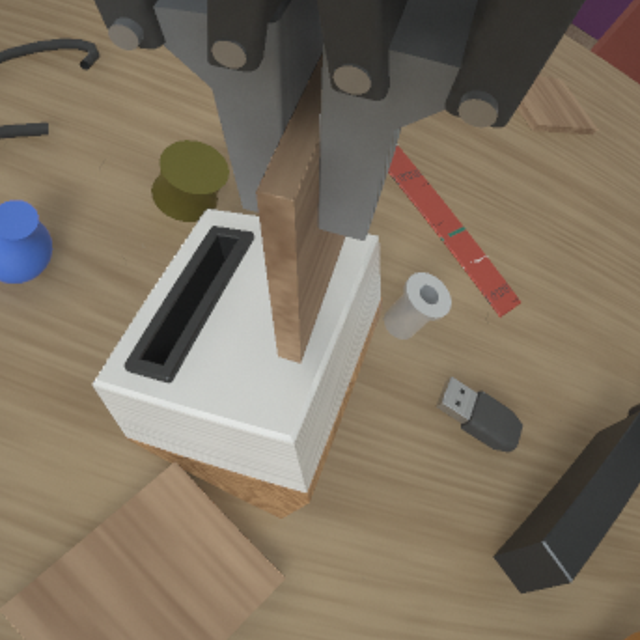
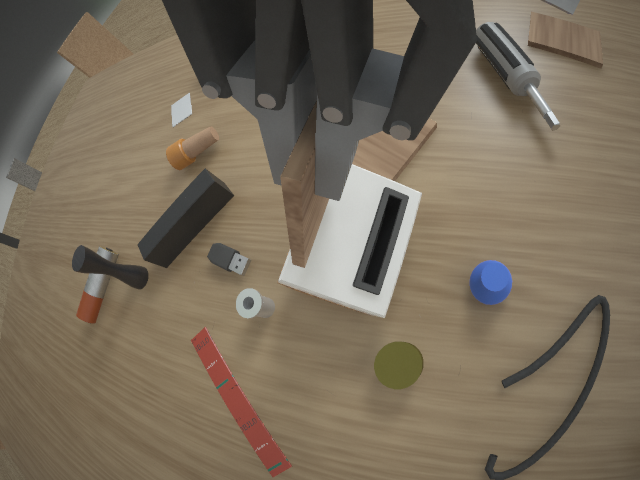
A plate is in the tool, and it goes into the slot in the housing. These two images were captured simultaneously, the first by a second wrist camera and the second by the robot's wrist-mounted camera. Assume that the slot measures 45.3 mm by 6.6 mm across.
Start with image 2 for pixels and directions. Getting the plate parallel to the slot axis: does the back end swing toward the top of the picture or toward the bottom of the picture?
down

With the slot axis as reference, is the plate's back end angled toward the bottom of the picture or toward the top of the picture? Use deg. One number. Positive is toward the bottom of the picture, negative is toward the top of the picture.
-16

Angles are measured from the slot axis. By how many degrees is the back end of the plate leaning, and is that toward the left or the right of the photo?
5°, toward the left.

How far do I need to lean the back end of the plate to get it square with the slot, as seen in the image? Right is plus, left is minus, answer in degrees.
5°

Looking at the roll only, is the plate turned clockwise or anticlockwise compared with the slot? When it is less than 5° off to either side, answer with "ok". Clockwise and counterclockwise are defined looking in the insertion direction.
ok

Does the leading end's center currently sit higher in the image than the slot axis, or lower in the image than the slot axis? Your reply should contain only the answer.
higher
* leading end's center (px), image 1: [319, 277]
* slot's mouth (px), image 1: [191, 293]
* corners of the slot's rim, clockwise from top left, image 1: [217, 234], [238, 237], [162, 364], [140, 357]
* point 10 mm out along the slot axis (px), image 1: [182, 266]
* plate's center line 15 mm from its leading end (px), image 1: [320, 245]
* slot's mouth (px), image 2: [383, 239]
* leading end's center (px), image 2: [314, 221]
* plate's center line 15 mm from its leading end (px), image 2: [315, 204]
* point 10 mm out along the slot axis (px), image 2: [389, 235]
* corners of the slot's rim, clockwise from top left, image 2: [389, 194], [401, 199], [375, 285], [362, 281]
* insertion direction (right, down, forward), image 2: [-0.11, 0.13, 0.99]
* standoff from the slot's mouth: 9 mm
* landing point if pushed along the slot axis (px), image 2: [312, 225]
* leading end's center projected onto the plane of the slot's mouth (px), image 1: [322, 301]
